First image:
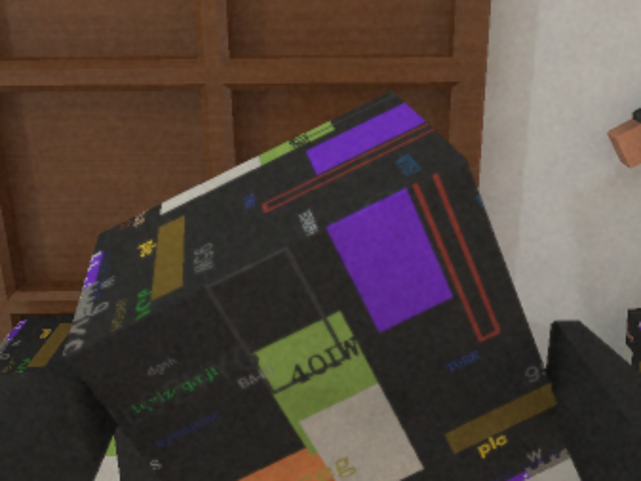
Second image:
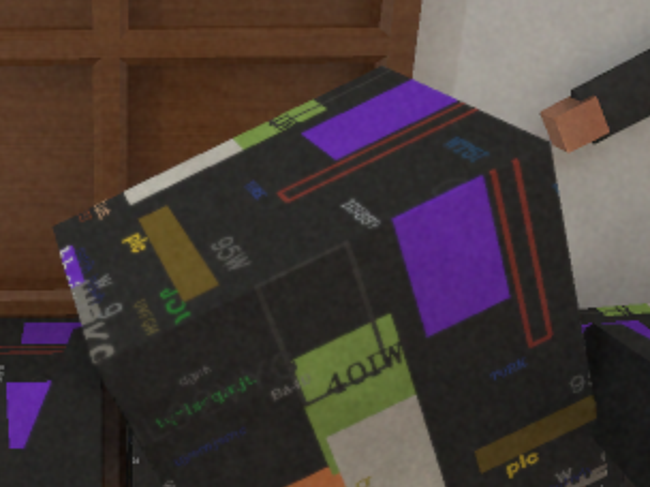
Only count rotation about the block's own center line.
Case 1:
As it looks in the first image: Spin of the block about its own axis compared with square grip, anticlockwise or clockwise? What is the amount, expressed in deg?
Anticlockwise, 23.6°
